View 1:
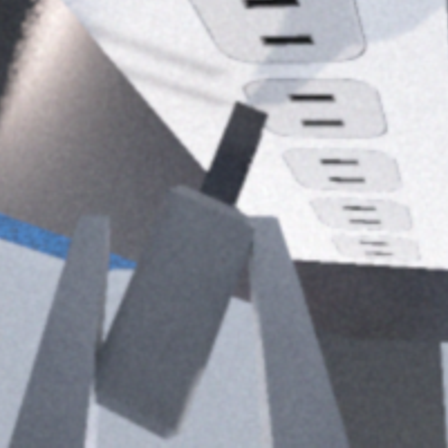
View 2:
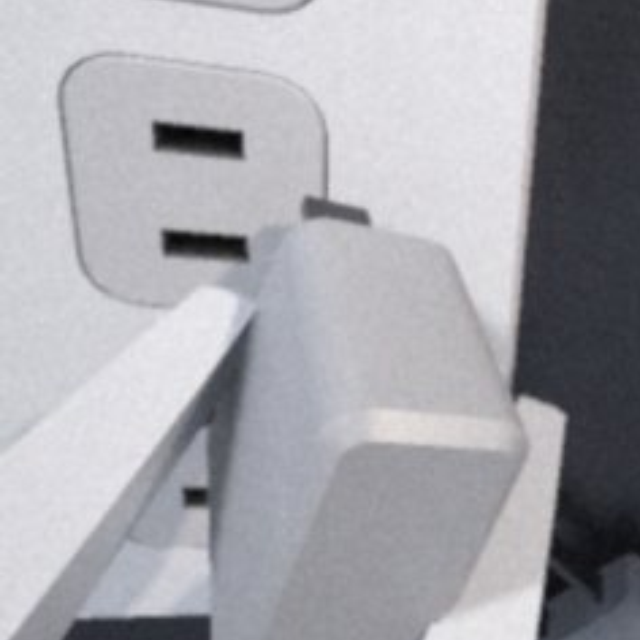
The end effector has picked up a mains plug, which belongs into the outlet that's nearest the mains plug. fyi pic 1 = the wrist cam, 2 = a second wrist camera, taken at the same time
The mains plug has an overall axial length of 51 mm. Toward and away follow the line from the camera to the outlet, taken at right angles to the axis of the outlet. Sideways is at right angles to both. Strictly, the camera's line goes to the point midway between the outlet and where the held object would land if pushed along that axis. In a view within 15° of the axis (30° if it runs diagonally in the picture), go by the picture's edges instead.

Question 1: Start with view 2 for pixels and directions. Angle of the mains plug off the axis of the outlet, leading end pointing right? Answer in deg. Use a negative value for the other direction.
-15.6
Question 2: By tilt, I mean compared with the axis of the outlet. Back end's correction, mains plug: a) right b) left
b
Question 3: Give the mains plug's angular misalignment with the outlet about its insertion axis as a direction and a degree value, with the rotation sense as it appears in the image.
clockwise 17.2 deg
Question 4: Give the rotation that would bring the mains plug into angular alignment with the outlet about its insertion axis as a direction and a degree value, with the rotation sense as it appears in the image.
anticlockwise 17.2 deg
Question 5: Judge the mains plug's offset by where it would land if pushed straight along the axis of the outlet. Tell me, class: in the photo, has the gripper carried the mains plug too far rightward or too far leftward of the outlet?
It has carried it too far rightward.
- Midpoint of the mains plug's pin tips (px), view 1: (250, 117)
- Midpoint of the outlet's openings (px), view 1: (317, 110)
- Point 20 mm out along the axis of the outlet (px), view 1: (314, 222)
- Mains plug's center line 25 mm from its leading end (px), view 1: (198, 251)
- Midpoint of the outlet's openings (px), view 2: (202, 194)
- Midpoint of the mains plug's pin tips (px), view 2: (315, 255)
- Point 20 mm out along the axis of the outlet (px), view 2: (125, 283)
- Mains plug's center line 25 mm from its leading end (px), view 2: (340, 382)
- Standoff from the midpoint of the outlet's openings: 3 mm
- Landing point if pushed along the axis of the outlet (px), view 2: (321, 242)
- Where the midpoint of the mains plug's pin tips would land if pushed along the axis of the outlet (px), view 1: (251, 101)
